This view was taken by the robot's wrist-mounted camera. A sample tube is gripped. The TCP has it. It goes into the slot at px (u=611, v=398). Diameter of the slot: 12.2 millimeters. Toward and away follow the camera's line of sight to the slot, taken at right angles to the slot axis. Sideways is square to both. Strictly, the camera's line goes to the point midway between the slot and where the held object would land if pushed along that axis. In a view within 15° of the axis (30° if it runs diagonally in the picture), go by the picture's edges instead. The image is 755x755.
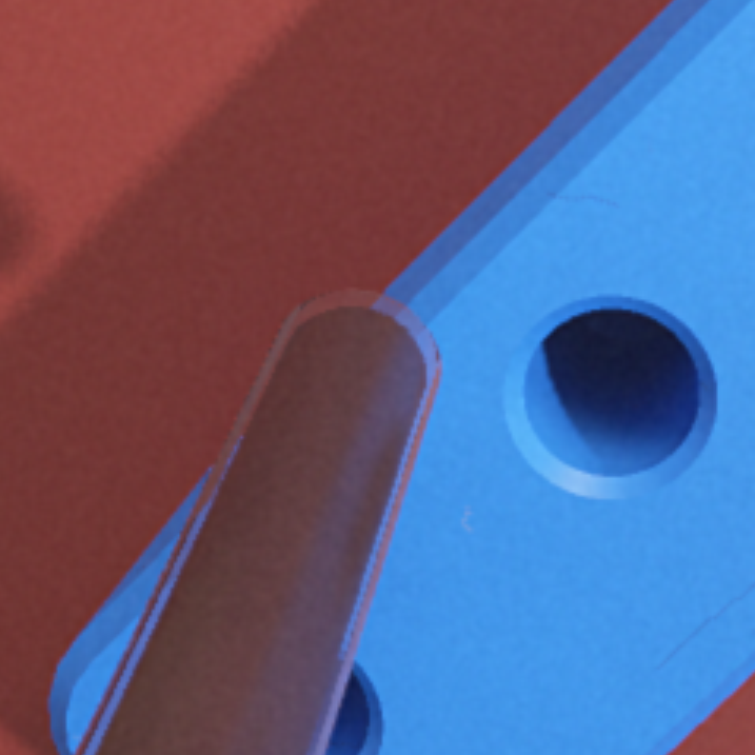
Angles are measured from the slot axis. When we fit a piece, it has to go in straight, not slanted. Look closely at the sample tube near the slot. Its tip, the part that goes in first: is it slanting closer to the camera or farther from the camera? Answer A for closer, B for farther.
A
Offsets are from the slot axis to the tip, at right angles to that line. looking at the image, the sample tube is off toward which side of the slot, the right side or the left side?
the left side
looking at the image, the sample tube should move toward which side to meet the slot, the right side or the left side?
the right side
